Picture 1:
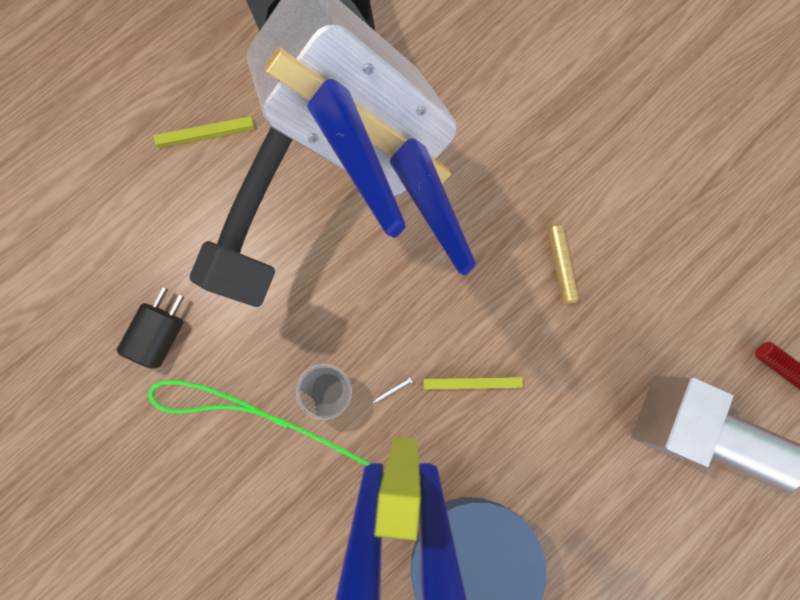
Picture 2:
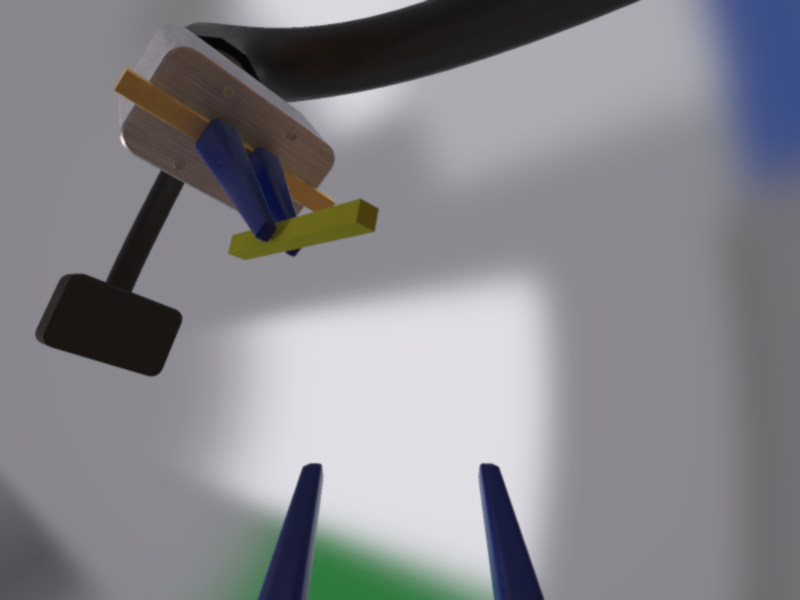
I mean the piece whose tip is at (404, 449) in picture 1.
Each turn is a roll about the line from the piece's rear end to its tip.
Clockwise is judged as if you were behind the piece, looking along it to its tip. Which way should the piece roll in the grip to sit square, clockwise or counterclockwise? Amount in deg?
Counterclockwise, 6°
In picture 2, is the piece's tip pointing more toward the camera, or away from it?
Toward
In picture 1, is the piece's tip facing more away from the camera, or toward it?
Away
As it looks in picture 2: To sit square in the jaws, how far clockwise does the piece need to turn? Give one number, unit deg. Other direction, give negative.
6
